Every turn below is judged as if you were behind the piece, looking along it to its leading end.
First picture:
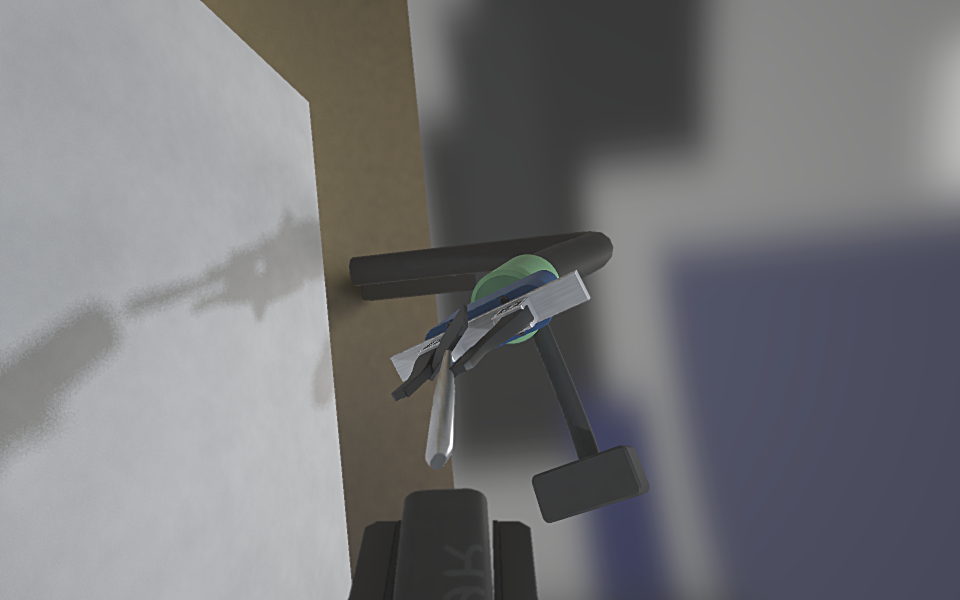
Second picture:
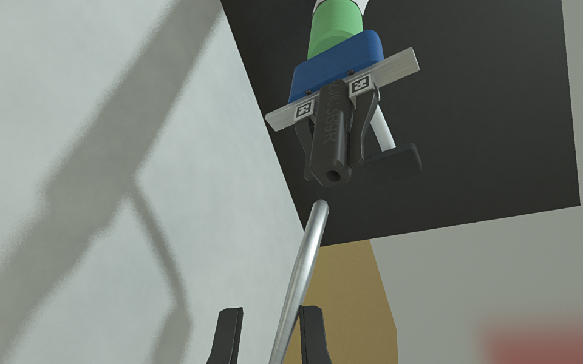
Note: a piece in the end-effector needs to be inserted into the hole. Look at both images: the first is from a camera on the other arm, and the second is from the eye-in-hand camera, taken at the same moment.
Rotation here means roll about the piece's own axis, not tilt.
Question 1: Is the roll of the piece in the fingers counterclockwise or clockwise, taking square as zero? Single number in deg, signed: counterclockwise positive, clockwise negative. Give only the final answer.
-28
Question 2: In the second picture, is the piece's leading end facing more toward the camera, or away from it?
away
